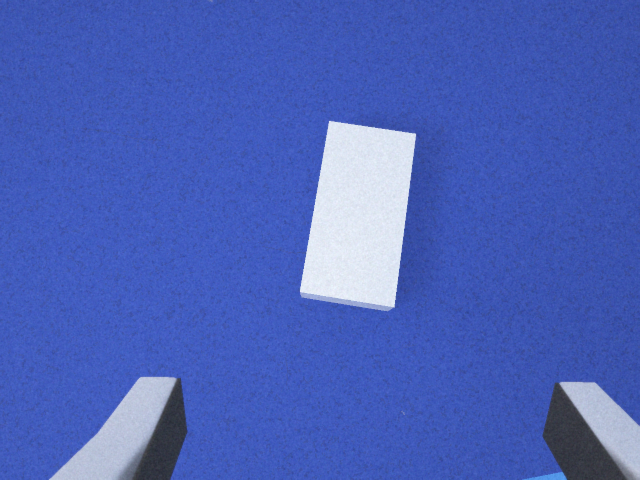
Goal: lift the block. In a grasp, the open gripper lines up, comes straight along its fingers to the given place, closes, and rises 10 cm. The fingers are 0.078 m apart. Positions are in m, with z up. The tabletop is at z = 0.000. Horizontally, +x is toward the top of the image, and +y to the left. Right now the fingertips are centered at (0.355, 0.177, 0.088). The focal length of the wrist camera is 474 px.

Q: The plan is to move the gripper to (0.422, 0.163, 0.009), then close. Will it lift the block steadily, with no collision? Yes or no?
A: Yes

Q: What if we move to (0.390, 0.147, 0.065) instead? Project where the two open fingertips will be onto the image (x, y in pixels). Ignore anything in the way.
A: (321, 263) and (602, 267)

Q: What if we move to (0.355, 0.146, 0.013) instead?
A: (324, 382) and (536, 385)

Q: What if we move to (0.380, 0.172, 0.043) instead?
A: (243, 308) and (488, 311)

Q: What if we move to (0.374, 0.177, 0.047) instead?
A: (225, 327) and (478, 330)

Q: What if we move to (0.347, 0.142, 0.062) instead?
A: (342, 427) and (637, 431)
